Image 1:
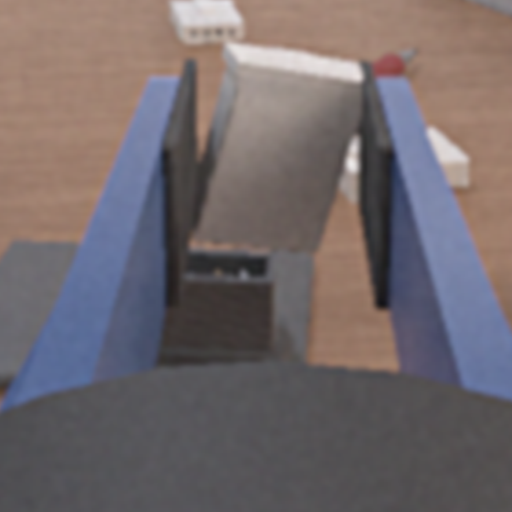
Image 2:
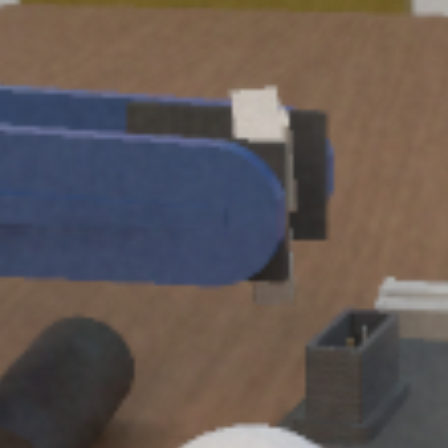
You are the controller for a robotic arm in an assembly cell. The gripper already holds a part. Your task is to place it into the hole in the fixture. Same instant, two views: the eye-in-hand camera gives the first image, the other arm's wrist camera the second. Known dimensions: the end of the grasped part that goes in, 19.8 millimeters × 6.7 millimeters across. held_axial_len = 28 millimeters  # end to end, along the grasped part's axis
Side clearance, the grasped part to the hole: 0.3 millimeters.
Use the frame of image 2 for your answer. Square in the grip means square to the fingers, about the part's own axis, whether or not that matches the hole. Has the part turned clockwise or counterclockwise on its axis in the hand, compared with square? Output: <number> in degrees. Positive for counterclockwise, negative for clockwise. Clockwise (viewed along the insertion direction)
18
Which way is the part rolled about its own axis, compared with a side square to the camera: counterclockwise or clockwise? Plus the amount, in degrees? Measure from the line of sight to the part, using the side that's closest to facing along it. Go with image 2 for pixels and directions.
counterclockwise, 1 degree
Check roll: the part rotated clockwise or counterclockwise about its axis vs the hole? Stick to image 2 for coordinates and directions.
counterclockwise
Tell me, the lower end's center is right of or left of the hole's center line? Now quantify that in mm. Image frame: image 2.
left, 13.5 mm
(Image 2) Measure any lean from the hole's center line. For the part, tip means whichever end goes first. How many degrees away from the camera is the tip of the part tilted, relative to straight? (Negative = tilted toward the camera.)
15°
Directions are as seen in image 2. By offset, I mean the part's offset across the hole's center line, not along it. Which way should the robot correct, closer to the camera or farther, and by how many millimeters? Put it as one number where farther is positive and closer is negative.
+4.6 mm
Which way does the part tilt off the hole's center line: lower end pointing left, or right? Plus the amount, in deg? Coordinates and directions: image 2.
right, 4 degrees
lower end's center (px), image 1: [251, 237]
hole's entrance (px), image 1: [204, 264]
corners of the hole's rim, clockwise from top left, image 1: [146, 250], [270, 255], [266, 278], [137, 272]
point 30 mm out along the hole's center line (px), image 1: [202, 87]
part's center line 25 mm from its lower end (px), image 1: [297, 82]
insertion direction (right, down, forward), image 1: [0.00, 0.97, 0.25]
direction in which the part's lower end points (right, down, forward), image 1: [-0.26, 0.93, 0.25]
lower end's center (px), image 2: [271, 274]
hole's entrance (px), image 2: [353, 329]
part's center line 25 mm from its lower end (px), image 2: [258, 135]
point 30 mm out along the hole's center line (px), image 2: [354, 152]
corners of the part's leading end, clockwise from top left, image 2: [247, 246], [287, 242], [296, 303], [254, 308]
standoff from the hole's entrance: 10.8 mm
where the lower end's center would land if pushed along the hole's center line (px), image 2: [272, 337]
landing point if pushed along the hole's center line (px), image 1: [251, 303]
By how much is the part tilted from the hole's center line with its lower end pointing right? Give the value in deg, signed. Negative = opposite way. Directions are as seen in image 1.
-15
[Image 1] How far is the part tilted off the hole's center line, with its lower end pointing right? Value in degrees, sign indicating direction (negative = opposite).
-15
